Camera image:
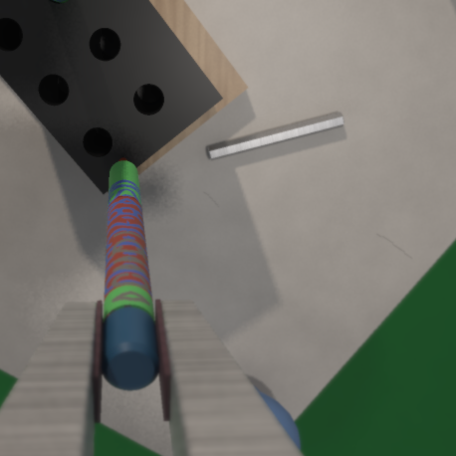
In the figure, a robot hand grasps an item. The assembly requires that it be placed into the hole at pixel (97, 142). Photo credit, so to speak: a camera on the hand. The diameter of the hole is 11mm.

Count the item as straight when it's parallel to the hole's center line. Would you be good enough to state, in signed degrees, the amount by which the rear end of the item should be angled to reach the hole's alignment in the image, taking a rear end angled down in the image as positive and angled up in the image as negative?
-4°
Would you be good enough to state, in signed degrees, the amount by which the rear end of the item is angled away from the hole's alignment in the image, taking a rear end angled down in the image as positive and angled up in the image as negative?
+4°
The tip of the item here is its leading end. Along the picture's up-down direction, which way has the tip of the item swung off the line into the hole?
Upward
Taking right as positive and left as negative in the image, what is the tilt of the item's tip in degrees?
-3°
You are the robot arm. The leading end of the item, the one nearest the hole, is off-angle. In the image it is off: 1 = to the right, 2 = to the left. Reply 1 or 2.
2
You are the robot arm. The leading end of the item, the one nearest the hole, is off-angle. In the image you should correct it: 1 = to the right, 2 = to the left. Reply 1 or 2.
1
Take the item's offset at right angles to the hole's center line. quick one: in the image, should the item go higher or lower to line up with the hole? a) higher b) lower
a
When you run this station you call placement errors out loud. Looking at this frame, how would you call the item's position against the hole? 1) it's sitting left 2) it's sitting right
2
